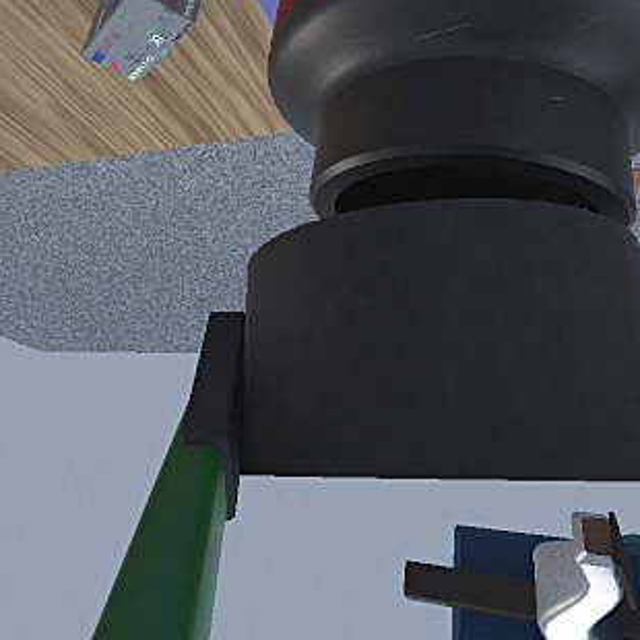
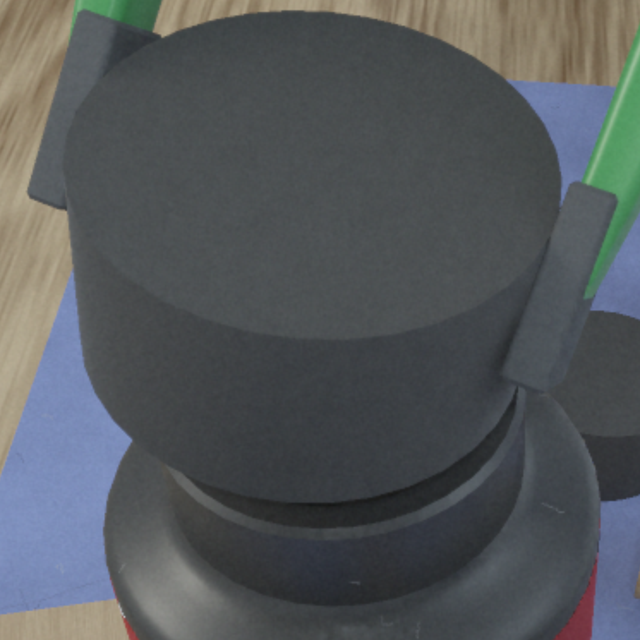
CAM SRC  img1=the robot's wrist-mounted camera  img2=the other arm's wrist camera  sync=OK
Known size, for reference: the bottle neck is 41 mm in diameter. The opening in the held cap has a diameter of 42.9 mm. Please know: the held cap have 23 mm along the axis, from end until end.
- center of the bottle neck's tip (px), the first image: (459, 221)
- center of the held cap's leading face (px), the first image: (430, 270)
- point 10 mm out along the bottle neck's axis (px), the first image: (457, 296)
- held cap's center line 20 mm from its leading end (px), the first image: (450, 444)
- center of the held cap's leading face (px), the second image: (303, 328)
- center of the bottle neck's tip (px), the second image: (336, 388)
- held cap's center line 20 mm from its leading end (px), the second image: (312, 184)
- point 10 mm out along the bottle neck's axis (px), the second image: (328, 321)
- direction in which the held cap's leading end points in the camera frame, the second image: [-0.06, 0.63, 0.78]
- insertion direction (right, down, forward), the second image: [0.08, 0.67, 0.74]
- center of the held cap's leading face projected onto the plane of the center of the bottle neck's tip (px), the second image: (309, 376)
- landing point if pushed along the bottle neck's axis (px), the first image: (433, 217)
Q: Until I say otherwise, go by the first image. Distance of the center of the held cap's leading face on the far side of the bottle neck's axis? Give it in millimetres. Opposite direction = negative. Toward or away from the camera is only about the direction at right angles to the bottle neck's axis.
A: -1.1
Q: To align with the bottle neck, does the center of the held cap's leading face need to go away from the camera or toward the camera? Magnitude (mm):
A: away, 1.1 mm
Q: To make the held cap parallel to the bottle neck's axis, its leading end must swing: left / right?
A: right
